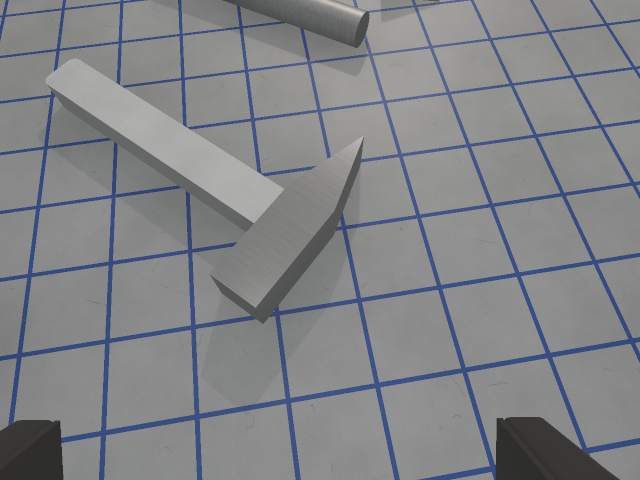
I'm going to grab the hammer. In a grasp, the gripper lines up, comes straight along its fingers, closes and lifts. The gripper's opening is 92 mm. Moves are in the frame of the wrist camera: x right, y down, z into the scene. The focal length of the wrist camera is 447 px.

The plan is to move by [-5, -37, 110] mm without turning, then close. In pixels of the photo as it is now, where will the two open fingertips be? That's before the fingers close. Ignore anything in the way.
[189, 267] and [389, 265]

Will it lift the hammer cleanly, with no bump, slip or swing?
Yes

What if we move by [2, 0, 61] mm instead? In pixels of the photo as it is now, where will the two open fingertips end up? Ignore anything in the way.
[168, 382] and [430, 381]

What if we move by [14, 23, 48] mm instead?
[194, 467] and [482, 466]

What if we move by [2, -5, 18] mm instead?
[112, 417] and [476, 415]

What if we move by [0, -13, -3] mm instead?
[55, 418] and [501, 415]

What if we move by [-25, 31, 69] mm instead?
[102, 458] and [352, 457]
